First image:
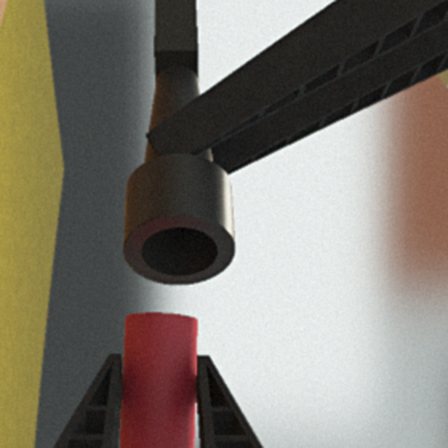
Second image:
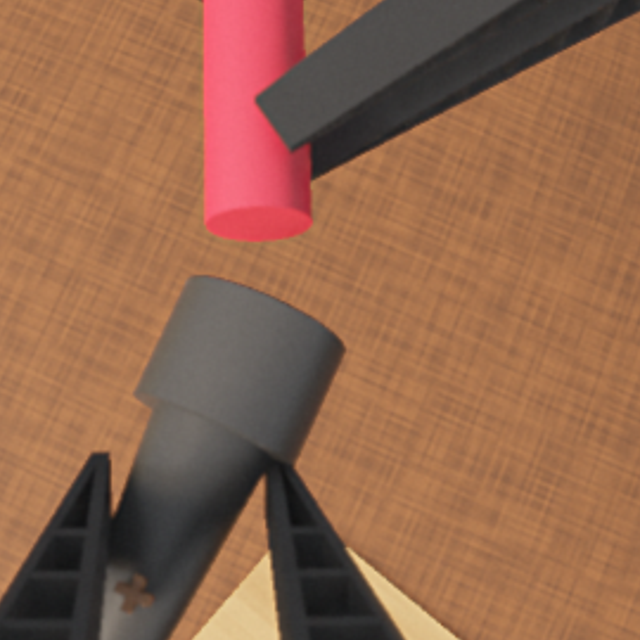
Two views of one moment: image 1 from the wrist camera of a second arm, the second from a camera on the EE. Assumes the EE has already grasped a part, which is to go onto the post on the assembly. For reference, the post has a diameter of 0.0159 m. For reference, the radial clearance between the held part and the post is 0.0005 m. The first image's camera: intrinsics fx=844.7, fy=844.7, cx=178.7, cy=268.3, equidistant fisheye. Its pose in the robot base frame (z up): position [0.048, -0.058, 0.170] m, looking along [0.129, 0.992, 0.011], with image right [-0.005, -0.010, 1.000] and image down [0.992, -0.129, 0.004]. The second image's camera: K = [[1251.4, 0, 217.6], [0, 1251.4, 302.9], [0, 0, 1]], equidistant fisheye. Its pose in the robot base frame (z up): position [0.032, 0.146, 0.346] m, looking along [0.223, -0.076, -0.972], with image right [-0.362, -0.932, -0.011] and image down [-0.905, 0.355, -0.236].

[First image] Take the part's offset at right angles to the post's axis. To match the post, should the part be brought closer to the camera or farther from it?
Farther
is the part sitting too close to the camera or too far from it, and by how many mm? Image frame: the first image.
too close to the camera, 1 mm
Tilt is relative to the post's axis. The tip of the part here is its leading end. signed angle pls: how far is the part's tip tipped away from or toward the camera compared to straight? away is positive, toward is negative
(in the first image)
-25°
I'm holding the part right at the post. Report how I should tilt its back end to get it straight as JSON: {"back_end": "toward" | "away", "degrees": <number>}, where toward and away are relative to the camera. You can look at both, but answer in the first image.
{"back_end": "toward", "degrees": 25}
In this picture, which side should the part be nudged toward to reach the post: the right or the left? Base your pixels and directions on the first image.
It should be nudged toward the left.
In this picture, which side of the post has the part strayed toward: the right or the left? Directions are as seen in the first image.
It has strayed toward the right.
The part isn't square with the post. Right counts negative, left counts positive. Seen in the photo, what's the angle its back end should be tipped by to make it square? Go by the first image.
-2°
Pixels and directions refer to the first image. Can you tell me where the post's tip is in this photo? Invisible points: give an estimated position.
[161, 318]
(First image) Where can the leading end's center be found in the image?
[179, 252]
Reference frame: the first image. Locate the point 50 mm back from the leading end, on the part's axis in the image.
[177, 104]
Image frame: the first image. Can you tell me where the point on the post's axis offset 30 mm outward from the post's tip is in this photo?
[167, 187]
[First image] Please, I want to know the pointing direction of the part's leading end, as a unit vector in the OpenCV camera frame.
[0.01, 0.78, -0.62]
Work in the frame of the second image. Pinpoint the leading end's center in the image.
[266, 314]
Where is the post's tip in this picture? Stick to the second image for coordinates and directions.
[259, 224]
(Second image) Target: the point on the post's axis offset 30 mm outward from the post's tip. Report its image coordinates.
[263, 423]
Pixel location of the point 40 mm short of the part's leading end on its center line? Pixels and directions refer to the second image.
[148, 571]
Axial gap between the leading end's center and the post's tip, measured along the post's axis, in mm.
15 mm
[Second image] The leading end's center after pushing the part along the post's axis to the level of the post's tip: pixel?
[264, 216]
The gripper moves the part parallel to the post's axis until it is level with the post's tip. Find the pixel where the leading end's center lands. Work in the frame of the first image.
[177, 318]
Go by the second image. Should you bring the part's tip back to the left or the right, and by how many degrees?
The left, 25°
